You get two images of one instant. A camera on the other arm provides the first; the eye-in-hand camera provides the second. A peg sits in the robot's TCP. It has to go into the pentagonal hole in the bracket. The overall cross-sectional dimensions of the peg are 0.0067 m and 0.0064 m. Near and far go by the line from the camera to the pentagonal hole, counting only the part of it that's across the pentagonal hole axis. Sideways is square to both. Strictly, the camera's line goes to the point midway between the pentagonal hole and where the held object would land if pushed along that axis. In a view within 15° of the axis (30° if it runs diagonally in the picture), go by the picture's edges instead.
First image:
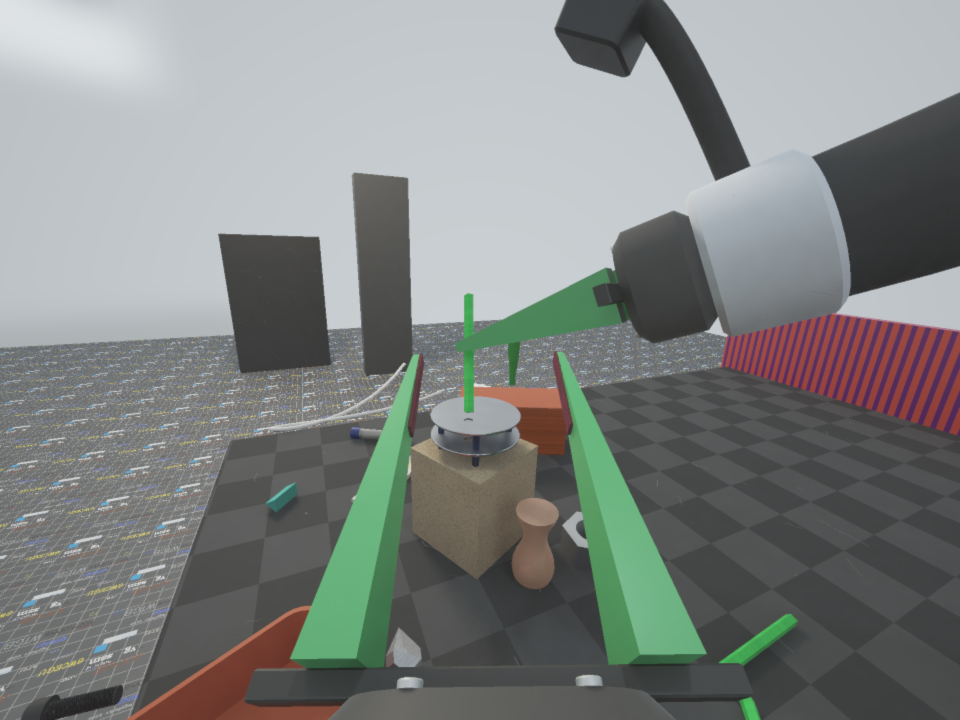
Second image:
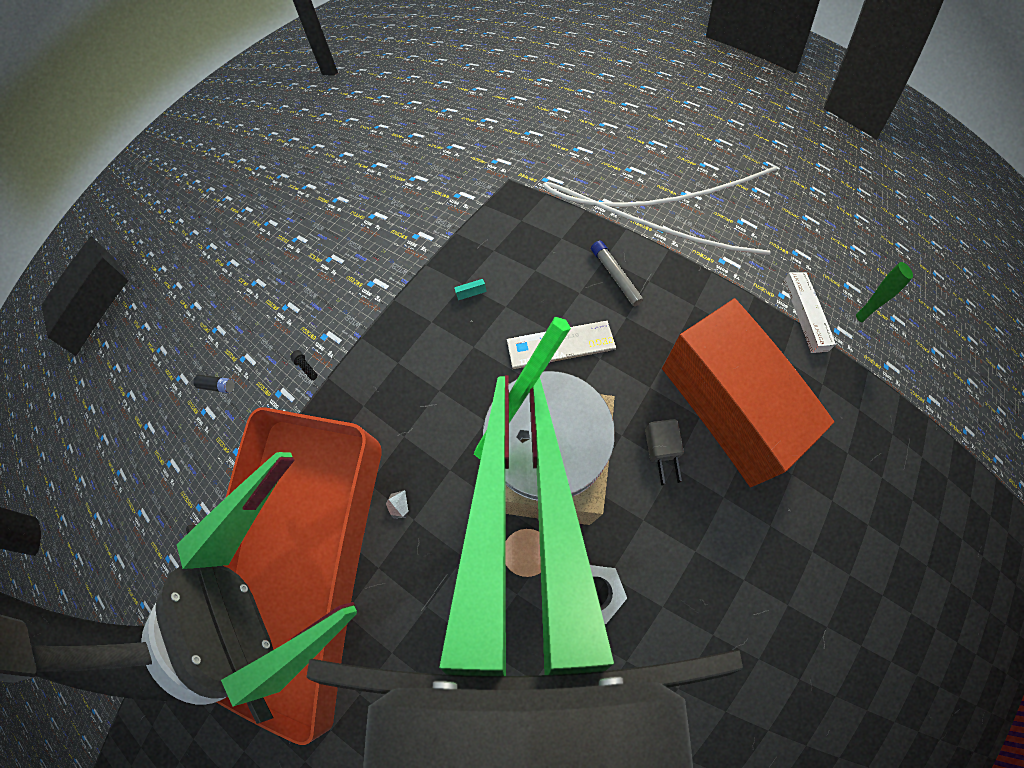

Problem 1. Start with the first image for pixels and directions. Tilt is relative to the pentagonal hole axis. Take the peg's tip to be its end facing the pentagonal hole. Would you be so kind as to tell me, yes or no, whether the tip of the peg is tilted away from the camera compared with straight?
No
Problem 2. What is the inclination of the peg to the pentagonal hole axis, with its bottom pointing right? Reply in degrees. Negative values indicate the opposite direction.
+1
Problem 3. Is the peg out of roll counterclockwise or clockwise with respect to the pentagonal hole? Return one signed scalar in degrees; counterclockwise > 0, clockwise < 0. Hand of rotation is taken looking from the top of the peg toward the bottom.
+10
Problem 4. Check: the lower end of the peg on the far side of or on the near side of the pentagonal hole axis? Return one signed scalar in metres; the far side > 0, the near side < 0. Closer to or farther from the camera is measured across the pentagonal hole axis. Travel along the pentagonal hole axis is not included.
-0.023
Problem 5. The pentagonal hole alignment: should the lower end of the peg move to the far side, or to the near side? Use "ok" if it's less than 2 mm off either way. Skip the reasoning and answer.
Far side
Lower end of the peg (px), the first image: [469, 412]
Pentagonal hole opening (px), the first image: [468, 419]
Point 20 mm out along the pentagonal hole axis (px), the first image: [469, 393]
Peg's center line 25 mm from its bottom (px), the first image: [469, 374]
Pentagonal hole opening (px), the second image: [523, 435]
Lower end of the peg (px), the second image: [480, 453]
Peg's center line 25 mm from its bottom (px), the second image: [499, 422]
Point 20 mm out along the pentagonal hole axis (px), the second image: [521, 423]
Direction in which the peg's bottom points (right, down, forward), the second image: [-0.37, 0.63, 0.68]
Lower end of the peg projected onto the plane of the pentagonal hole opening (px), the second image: [485, 461]
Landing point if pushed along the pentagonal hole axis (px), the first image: [469, 434]
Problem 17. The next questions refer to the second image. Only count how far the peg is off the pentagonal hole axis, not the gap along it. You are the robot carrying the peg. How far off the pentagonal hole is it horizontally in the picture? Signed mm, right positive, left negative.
-22 mm
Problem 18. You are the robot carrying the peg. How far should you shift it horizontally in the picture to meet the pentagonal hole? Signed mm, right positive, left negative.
+22 mm
